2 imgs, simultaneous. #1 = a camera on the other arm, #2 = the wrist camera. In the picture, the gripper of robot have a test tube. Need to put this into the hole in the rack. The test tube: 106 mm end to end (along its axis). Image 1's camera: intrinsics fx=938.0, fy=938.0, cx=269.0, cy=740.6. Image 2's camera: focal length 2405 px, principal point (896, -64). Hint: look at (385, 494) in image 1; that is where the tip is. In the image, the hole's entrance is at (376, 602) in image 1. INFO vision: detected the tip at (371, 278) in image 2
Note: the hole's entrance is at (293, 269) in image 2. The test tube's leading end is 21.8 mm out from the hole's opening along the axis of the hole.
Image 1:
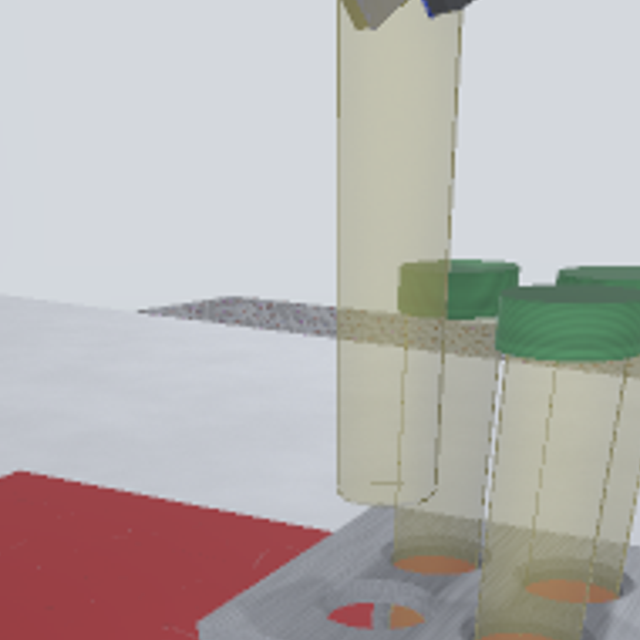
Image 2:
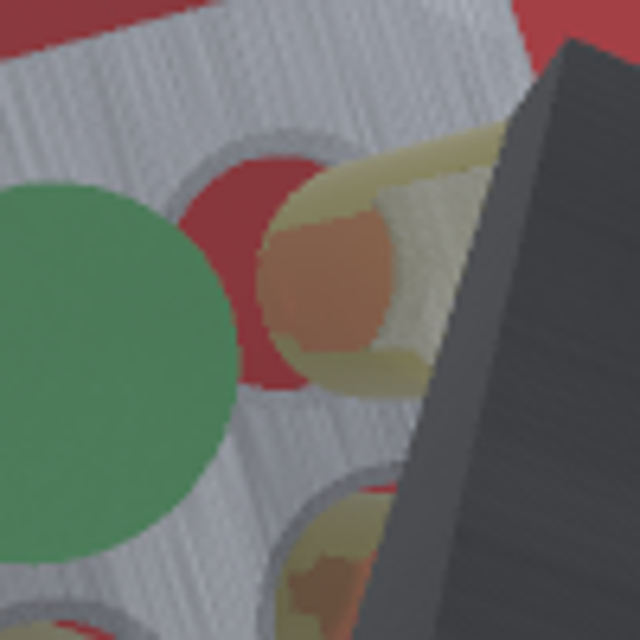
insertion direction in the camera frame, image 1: [0.02, 0.85, 0.53]
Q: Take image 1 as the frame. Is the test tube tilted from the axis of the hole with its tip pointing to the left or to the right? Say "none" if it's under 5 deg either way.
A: none
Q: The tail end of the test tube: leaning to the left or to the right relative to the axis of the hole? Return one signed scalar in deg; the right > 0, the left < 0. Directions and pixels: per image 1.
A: -1
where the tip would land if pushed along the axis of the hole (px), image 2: (303, 293)
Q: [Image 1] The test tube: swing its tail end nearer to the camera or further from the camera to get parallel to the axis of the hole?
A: nearer
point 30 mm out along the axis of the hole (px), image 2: (389, 244)
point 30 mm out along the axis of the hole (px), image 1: (383, 455)
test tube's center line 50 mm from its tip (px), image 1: (394, 197)
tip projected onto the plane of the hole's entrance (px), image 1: (380, 598)
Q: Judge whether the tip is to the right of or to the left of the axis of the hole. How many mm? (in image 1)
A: right, 0.8 mm
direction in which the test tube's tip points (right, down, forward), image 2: [-0.51, 0.16, 0.85]
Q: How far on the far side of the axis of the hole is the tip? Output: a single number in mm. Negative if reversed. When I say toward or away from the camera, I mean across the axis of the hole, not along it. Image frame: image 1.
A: 2.2
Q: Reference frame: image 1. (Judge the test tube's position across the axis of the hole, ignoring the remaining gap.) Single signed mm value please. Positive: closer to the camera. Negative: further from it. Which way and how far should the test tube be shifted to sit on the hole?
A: 2.2
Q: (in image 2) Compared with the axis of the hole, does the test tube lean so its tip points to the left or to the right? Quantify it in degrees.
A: left, 3 deg
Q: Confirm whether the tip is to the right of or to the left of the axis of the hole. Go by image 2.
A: right
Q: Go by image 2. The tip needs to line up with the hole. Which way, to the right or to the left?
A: left
